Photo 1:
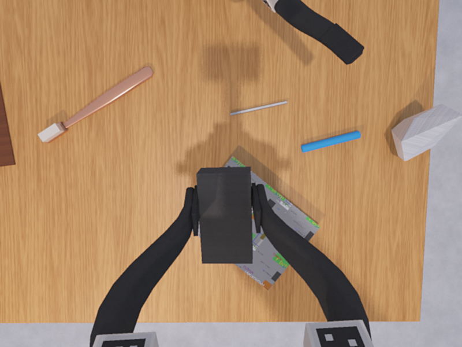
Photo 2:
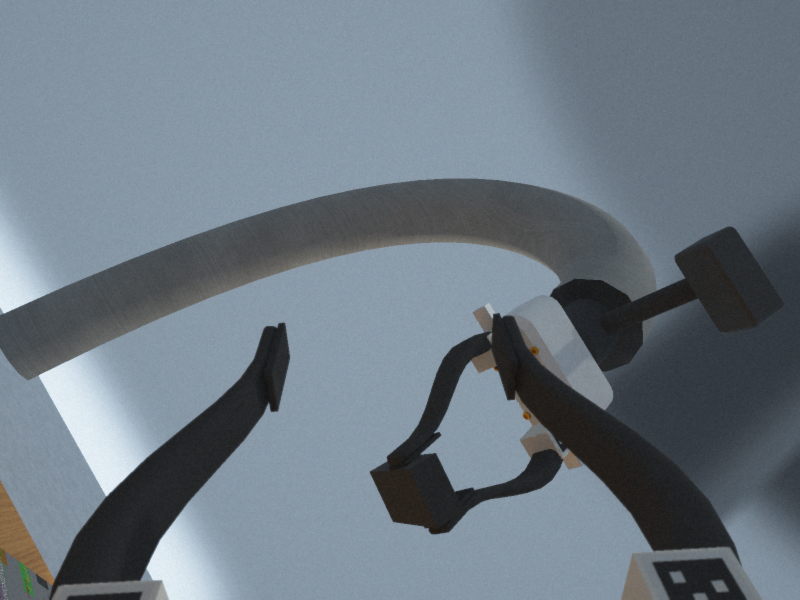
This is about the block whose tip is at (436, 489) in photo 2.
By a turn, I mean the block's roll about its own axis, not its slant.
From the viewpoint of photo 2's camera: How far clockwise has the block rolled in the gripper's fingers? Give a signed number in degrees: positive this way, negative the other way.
6
